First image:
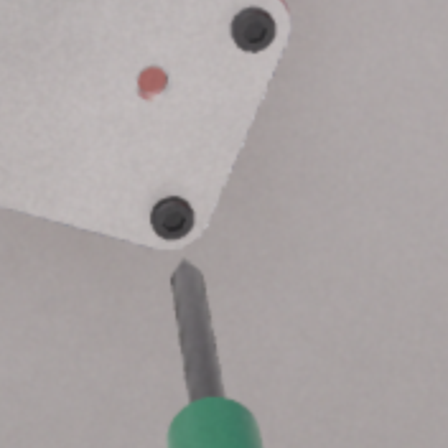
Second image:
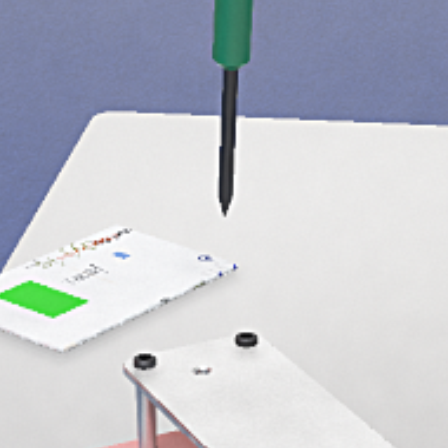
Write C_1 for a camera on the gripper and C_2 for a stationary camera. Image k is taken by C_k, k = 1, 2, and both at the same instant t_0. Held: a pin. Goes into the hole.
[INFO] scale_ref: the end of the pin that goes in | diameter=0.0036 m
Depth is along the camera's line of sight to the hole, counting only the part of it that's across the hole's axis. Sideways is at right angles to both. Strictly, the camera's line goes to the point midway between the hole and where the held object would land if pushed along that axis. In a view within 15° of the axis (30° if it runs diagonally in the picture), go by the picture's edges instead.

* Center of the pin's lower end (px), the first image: [183, 260]
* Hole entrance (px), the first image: [153, 83]
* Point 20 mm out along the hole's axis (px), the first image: [184, 146]
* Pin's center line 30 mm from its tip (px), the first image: [204, 383]
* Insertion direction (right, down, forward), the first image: [-0.21, -0.38, 0.90]
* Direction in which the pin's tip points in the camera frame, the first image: [-0.08, -0.31, 0.95]
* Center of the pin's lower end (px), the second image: [224, 216]
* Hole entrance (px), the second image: [201, 370]
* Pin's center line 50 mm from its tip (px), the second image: [232, 20]
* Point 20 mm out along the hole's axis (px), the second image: [200, 296]
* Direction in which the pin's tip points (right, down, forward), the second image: [-0.07, 0.80, 0.60]
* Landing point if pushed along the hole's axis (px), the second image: [226, 369]
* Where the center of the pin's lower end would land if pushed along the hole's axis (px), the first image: [121, 115]
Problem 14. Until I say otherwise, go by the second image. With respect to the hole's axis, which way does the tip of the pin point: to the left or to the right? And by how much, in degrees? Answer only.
Left, 3°
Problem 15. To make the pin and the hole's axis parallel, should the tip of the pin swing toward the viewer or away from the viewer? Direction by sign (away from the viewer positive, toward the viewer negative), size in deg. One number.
-9
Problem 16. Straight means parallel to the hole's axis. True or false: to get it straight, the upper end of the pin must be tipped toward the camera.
False
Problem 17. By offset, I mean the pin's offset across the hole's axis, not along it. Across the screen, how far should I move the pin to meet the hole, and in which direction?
6.0 mm to the left
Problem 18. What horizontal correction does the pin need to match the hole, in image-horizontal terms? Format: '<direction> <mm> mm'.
left 6.0 mm
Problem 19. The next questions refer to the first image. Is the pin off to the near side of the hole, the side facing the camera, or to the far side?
far
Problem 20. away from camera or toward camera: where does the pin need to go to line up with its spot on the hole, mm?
toward camera, 2.3 mm
